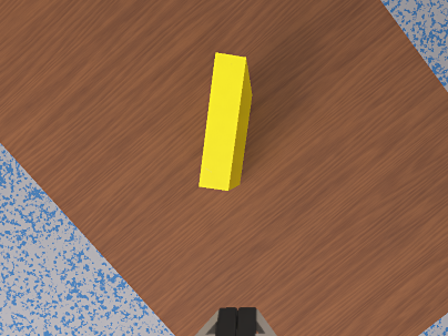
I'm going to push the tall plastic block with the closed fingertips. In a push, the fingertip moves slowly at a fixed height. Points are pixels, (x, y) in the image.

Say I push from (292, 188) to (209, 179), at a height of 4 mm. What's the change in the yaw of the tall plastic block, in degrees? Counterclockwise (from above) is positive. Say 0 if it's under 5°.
-31
